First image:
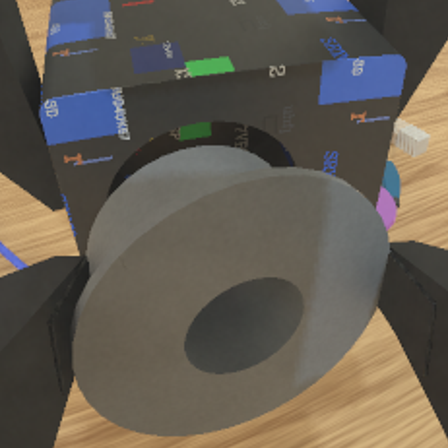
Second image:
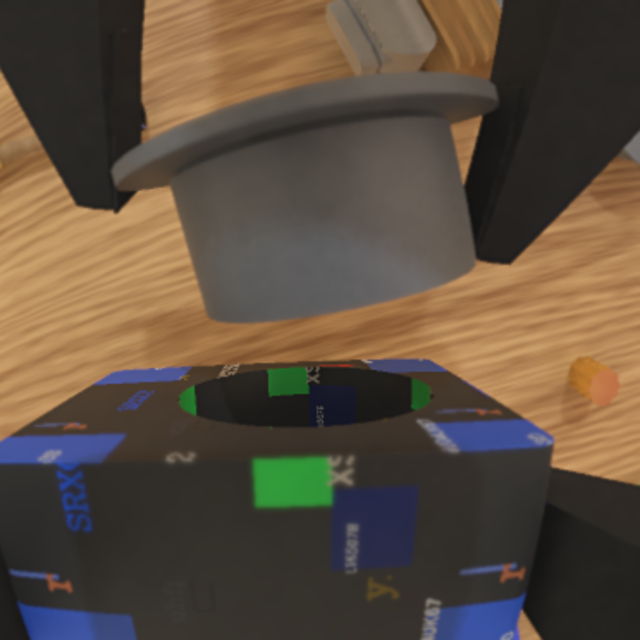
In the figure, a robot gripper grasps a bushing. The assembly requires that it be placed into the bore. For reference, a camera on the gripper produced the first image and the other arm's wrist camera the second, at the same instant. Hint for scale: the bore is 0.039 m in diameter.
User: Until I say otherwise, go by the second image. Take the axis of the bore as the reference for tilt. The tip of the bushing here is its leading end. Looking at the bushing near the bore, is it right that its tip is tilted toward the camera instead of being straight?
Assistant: No
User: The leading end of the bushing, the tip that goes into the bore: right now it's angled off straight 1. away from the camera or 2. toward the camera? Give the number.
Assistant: 1
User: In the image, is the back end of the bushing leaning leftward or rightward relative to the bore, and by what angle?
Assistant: Leftward, 10°
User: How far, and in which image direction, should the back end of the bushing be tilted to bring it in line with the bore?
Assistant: 10° to the right
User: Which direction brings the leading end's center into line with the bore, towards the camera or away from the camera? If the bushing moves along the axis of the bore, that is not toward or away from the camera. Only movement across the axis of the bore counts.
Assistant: Away
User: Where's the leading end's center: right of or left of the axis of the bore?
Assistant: Right
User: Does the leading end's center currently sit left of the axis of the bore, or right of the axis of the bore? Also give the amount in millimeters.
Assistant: 5.3 mm right
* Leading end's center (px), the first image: [193, 243]
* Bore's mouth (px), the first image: [204, 202]
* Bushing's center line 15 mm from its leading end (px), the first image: [229, 301]
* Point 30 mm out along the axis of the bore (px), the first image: [240, 327]
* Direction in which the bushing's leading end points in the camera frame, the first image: [-0.39, -0.52, 0.76]
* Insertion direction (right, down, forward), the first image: [-0.21, -0.67, 0.71]
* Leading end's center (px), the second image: [339, 279]
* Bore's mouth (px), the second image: [305, 389]
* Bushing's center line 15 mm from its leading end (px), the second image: [313, 170]
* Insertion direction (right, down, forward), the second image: [0.05, 0.96, 0.26]
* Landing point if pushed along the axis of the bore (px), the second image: [342, 399]
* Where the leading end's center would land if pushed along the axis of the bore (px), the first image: [178, 179]
